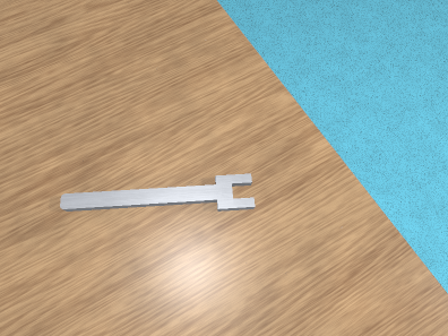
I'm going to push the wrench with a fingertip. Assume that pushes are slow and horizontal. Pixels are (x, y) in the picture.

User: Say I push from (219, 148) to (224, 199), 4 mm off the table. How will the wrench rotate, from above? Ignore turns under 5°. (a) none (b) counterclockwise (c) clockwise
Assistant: c
